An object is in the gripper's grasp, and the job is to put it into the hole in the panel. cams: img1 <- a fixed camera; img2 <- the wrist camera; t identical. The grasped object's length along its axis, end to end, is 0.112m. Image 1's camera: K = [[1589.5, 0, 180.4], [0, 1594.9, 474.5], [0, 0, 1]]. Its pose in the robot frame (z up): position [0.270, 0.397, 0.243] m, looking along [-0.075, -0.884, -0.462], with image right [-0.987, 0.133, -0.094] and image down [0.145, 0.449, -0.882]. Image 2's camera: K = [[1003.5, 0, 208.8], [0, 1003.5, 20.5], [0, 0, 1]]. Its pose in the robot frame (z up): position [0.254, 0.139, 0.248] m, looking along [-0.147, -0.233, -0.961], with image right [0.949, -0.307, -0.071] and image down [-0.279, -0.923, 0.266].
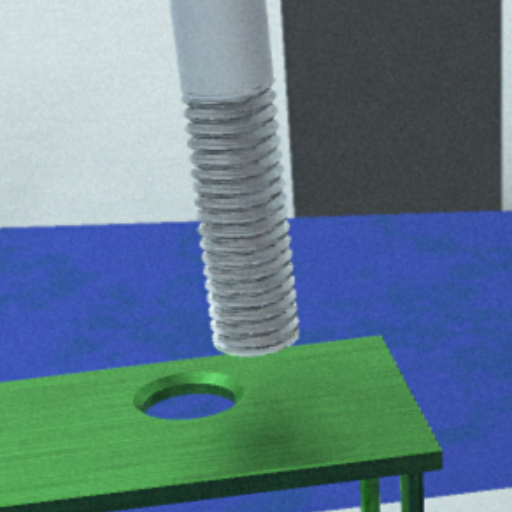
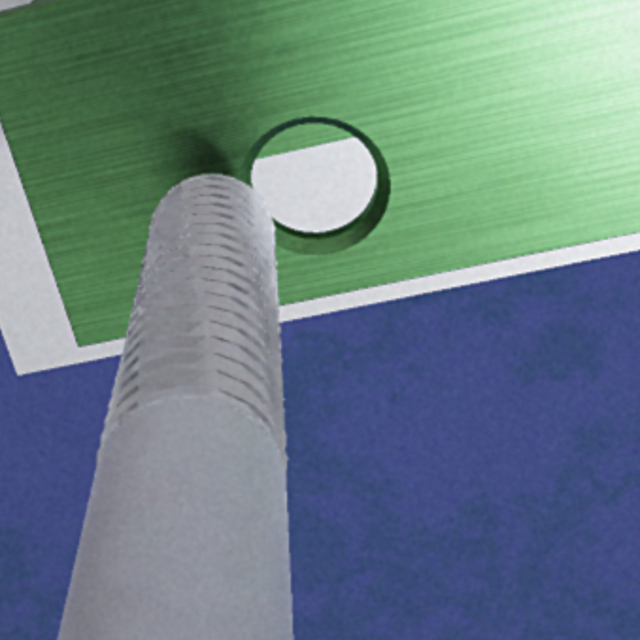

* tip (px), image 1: x=256, y=339
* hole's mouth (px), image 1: x=188, y=395
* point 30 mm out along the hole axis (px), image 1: x=175, y=270
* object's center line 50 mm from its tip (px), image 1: x=231, y=120
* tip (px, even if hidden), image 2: x=212, y=229
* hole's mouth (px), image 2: x=314, y=187
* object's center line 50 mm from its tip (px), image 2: x=195, y=429
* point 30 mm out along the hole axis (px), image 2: x=320, y=278
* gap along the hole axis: 1.3 cm
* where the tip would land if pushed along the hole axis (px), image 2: x=217, y=195
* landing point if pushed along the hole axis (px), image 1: x=260, y=390

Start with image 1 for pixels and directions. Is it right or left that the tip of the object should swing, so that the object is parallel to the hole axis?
left

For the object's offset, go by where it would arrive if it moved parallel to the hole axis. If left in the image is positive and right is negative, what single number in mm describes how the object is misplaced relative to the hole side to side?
-16 mm

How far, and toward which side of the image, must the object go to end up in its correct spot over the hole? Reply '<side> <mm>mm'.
left 16mm

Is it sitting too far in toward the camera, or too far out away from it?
Too far in toward the camera

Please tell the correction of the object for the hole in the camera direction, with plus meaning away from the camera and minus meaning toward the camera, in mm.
+1 mm

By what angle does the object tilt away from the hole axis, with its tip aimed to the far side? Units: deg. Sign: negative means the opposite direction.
1

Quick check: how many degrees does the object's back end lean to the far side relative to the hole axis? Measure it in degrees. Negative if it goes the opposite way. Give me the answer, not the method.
-1

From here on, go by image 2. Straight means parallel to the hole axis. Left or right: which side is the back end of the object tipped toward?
Right

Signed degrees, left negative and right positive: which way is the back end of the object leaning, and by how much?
+2°
